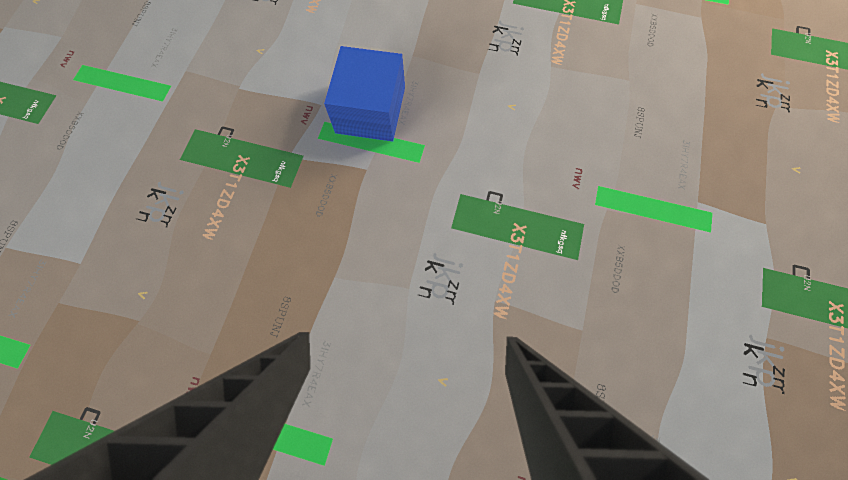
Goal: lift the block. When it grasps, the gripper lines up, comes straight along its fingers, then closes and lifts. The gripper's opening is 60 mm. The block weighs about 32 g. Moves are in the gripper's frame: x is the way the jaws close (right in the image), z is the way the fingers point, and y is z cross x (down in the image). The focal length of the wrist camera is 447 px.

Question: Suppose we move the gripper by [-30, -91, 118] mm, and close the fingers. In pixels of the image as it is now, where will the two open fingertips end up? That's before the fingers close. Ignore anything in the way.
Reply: [309, 90] and [423, 91]

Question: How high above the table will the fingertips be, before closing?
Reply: 25 mm

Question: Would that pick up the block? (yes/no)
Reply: yes

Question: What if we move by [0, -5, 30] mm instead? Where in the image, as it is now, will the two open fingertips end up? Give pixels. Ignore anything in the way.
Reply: [331, 303] and [494, 306]

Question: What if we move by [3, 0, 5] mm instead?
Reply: [325, 342] and [514, 346]

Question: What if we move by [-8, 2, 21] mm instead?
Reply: [304, 328] and [473, 332]

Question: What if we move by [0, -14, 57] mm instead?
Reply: [345, 261] and [486, 263]

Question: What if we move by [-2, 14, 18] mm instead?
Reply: [318, 363] and [489, 368]

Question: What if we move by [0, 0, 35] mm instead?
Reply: [335, 310] and [491, 313]

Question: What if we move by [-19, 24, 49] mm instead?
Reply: [300, 351] and [441, 355]
